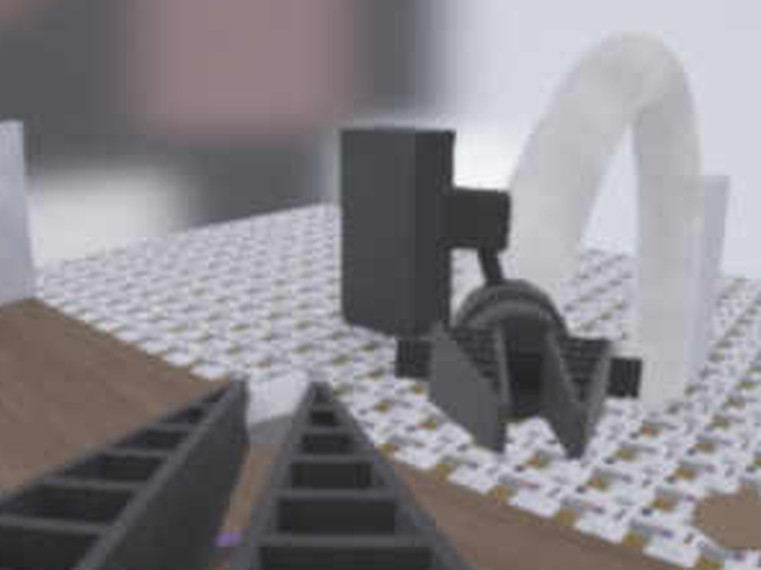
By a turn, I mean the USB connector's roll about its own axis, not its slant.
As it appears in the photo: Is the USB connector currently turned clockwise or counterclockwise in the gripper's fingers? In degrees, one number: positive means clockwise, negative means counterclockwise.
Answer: -19
